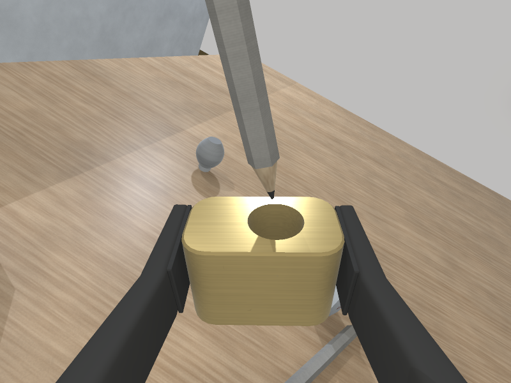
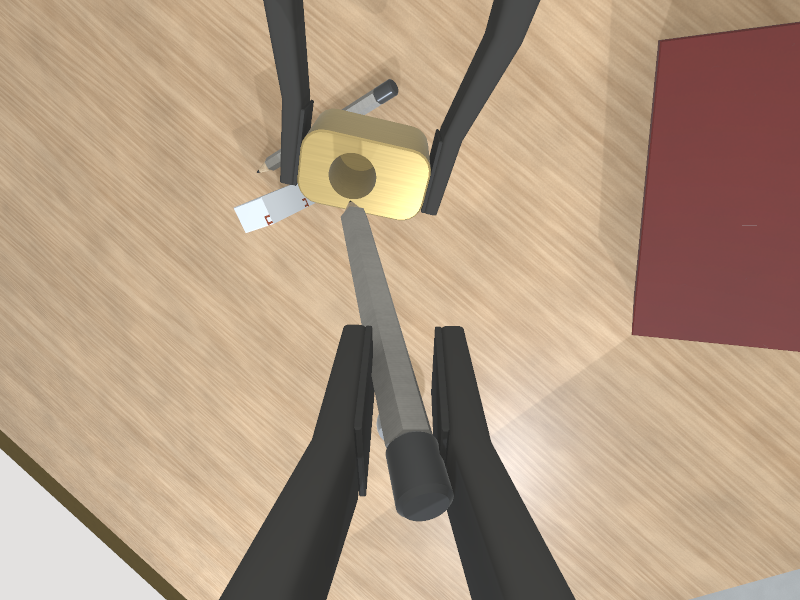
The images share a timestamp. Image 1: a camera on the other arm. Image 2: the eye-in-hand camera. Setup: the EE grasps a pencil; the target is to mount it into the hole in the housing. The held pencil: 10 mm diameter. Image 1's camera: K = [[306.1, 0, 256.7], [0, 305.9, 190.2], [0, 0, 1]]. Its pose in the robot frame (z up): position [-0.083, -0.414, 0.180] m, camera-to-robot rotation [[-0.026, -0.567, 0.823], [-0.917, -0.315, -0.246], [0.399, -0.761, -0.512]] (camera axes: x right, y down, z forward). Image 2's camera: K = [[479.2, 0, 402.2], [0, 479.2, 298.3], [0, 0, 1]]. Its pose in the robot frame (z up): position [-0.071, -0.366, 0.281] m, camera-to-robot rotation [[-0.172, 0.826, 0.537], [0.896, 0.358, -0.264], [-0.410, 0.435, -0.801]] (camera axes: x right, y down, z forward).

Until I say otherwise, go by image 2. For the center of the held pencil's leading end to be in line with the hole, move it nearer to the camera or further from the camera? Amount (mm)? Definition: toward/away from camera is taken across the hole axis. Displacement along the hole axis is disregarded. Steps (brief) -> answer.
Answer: Image 2: leading end at (350, 201), hole at (352, 176)
Image 1: leading end at (272, 198), hole at (275, 220)
Let g be the gap along the axis, d the offset away from image 2's camera, and s the offset to the right in image 2
s ≈ 1.8 mm
In image 2 it looks 9.1 mm out along the axis: 0.35 g + 0.94 d - 0.01 s = 9.1
In image 1 it looks 7.4 mm out along the axis: 0.78 g + 0.63 d + 0.03 s = 7.4
Solving: g = 2.3 mm, d = 8.9 mm
Answer: 8.9 mm nearer
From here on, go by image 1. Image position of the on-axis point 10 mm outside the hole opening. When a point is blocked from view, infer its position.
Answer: (276, 194)
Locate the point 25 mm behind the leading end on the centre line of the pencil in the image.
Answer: (256, 129)
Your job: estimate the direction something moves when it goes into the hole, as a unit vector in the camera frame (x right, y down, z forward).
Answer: [0.01, 0.83, 0.55]
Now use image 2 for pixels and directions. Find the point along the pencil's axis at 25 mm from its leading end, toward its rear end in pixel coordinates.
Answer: (357, 231)
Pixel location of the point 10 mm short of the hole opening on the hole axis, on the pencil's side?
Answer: (349, 186)
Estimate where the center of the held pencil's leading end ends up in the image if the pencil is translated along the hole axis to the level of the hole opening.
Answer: (351, 199)
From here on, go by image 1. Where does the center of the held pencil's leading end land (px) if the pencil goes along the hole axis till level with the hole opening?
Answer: (272, 203)
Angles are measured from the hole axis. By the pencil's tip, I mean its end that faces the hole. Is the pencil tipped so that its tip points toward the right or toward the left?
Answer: Its tip points toward the right.
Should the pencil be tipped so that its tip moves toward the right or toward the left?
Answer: Its tip should move toward the left.
